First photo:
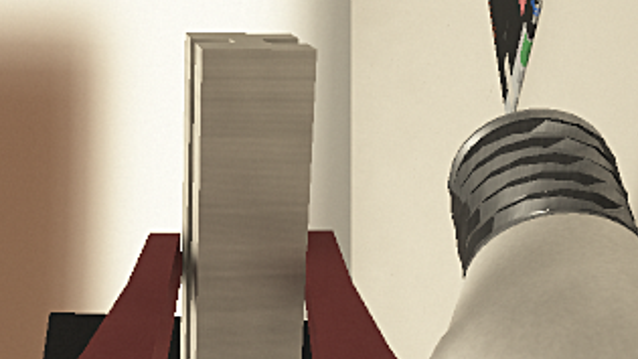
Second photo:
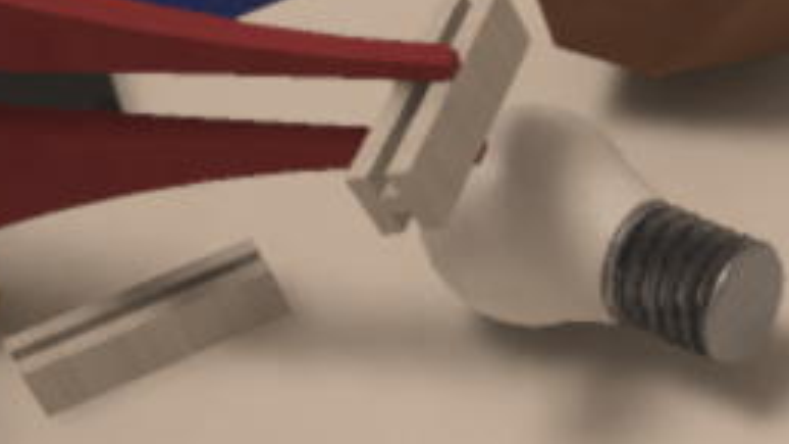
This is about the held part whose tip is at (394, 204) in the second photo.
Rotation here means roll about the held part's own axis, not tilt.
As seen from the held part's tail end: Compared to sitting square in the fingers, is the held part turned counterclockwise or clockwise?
clockwise
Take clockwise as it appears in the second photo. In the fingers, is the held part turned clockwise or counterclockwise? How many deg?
counterclockwise, 11.5°
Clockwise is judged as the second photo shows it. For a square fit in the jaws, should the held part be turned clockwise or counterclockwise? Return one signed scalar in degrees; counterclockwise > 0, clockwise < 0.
-11.5
